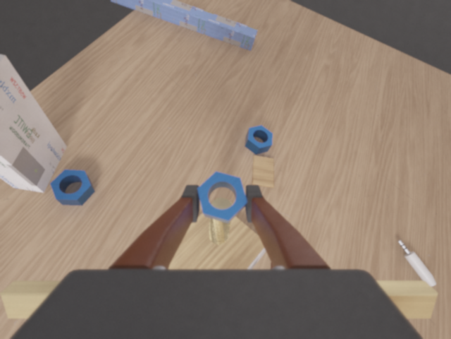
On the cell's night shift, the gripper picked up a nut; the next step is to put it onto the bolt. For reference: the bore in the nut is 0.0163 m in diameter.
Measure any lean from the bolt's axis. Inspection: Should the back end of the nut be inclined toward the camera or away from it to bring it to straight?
The back end should be inclined 16° away from the camera.

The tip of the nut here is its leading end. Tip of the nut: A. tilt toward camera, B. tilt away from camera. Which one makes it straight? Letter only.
A
